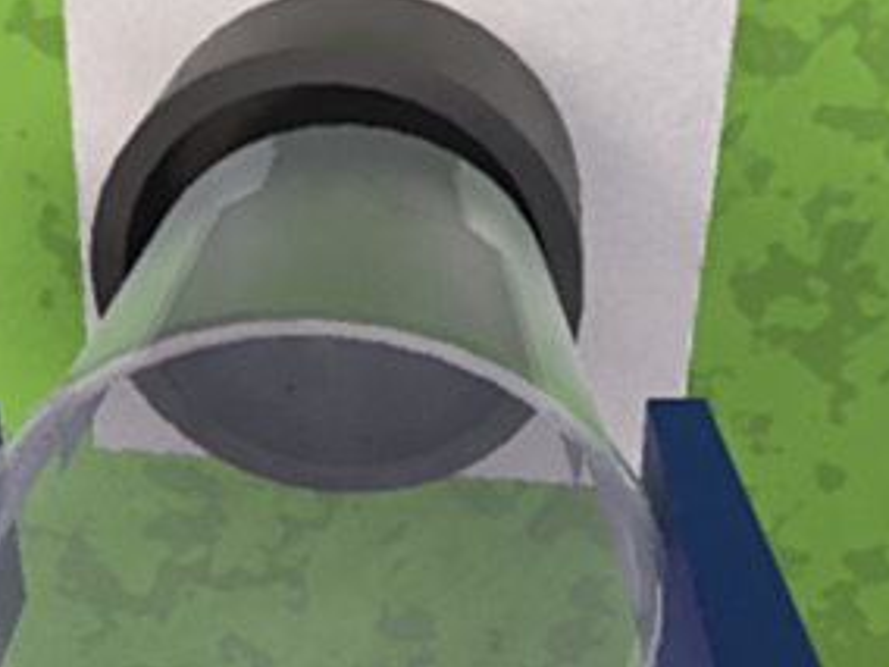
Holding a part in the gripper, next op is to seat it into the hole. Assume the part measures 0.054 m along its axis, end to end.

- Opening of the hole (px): (334, 286)
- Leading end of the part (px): (348, 313)
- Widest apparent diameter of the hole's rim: 428 px
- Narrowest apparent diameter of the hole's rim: 377 px
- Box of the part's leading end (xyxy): [145, 126, 550, 477]
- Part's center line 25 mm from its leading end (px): (335, 434)
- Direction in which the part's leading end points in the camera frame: [0.01, -0.48, 0.88]
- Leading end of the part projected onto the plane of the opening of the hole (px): (350, 302)
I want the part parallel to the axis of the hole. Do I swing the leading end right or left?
Right
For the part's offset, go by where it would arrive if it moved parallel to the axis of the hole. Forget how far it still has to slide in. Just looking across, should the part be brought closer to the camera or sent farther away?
closer
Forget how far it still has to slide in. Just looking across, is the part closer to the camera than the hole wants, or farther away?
farther away
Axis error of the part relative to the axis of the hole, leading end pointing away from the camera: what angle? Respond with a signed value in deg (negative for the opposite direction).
-1
